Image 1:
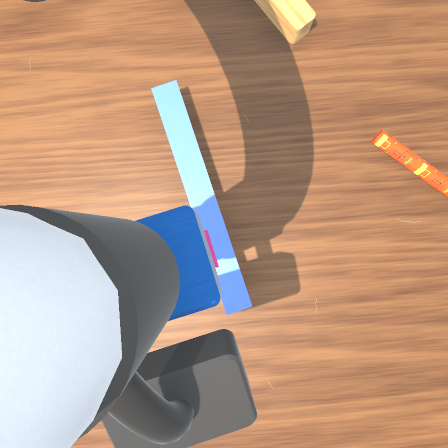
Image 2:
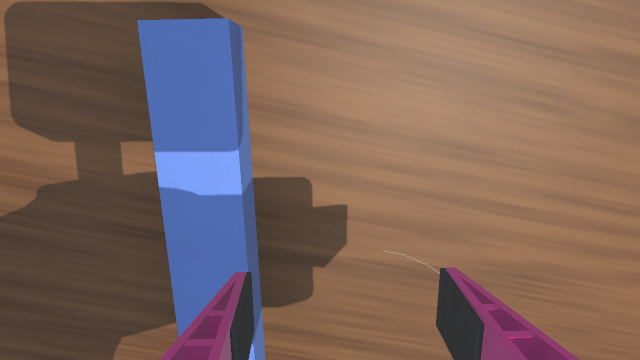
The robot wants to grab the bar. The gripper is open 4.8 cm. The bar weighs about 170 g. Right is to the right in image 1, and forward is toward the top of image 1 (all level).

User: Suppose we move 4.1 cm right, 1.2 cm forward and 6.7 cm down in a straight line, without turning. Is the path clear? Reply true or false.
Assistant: false
